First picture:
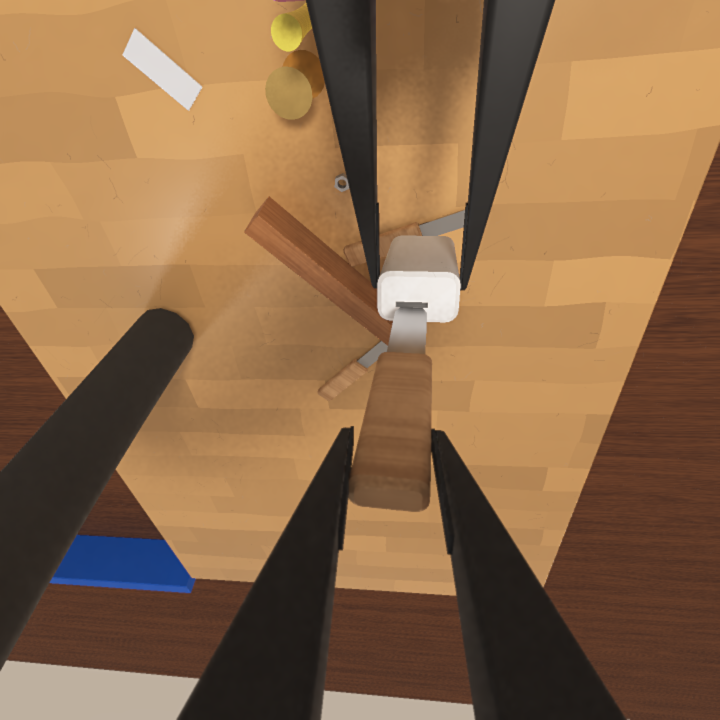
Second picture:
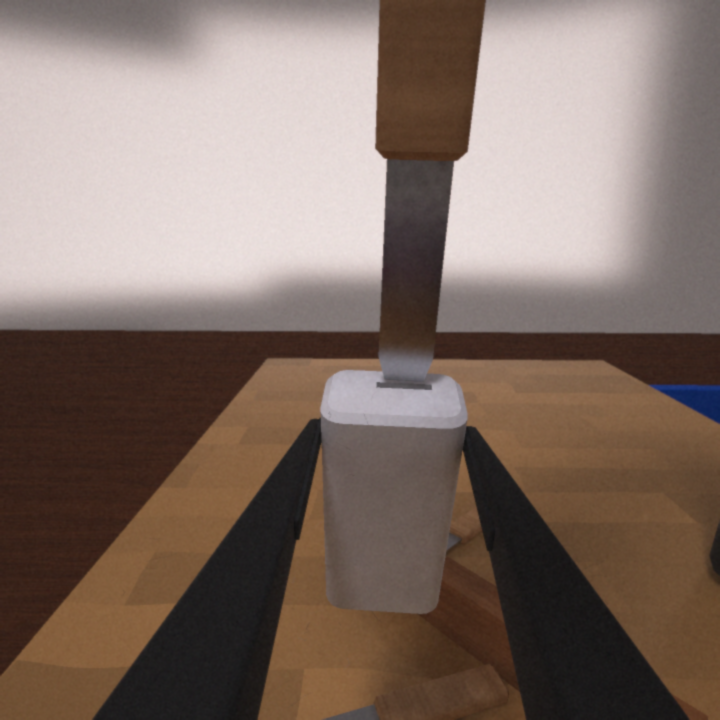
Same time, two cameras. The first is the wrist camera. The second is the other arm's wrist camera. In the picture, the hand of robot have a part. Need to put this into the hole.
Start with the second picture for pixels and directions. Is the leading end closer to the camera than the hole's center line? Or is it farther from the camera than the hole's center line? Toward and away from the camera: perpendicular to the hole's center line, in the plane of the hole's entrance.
farther
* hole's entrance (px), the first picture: (411, 304)
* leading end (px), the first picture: (411, 308)
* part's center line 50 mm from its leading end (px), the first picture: (406, 350)
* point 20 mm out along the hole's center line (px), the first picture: (409, 319)
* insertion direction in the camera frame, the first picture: [0.14, -0.44, 0.89]
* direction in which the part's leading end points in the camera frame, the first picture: [0.14, -0.44, 0.89]
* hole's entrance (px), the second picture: (404, 386)
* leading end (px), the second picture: (403, 379)
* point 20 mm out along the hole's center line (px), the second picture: (408, 325)
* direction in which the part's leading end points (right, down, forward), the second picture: [-0.02, 0.86, 0.50]
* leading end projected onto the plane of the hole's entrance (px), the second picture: (403, 382)
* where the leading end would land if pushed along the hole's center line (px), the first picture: (411, 307)

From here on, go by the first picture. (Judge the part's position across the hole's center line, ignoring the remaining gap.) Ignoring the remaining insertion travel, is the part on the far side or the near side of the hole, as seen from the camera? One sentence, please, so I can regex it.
It is on the far side.

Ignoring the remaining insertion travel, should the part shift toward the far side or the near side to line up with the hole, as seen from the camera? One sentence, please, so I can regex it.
It should shift toward the near side.
